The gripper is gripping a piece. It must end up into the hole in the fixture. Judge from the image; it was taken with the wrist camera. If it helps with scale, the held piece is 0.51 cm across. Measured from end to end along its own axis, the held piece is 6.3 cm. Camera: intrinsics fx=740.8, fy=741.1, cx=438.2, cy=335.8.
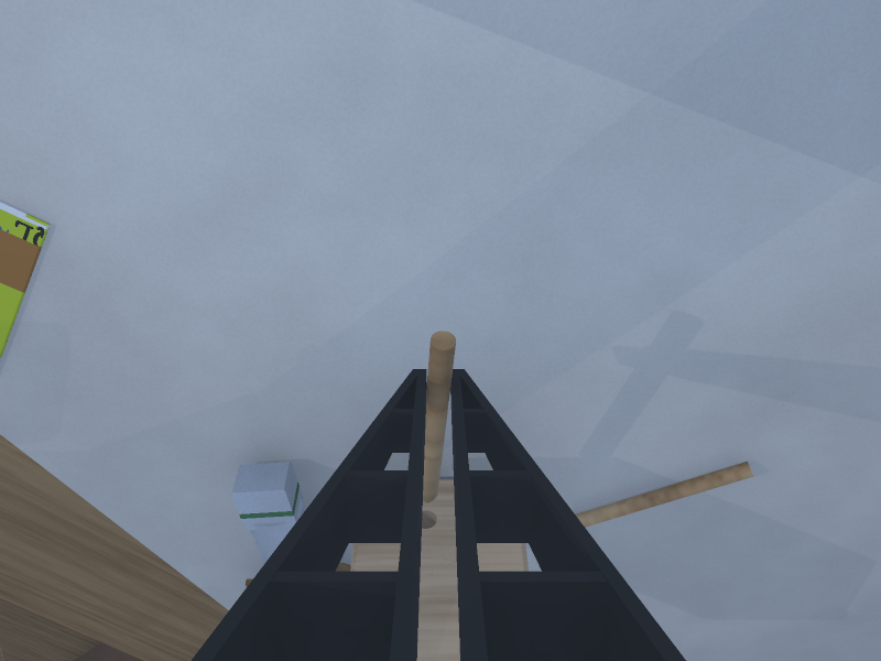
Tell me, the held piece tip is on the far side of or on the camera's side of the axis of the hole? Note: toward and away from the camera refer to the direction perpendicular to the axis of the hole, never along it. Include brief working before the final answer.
Leading end at [427, 498], hole at [425, 519]
Gap along the axis ≈ 6.3 mm
Pushed straight in, it lands at [427, 513]
Its miss has a component of 6.1 px away from the camera
Scale that way ≈ 3.08 px/mm
Offset = 6.1 / 3.08 = 2.0 mm
Final answer: far side

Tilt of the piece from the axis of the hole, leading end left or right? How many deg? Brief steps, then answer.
Leading end at [427, 498]
50 mm back along its center line: [439, 379]
If it were straight, that would be at [425, 352]
The difference has a component of 13.3 px right
At about 4.65 px/mm, that's 13.3 / 4.65 = 2.9 mm
Its back end leans asin(2.9 / 50) = 3° that way, so its leading end points left
Final answer: left, 3°

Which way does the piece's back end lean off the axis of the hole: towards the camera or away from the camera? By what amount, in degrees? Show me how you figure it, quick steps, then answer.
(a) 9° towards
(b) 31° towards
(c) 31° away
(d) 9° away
Leading end at [427, 498]
50 mm back along its center line: [439, 379]
If it were straight, that would be at [425, 352]
The difference has a component of 24.7 px towards the camera
At about 3.07 px/mm, that's 24.7 / 3.07 = 8.0 mm
Its back end leans asin(8.0 / 50) = 9° that way, so its leading end points away from the camera
Final answer: a
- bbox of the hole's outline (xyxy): [414, 510, 436, 528]
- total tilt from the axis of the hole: 10°
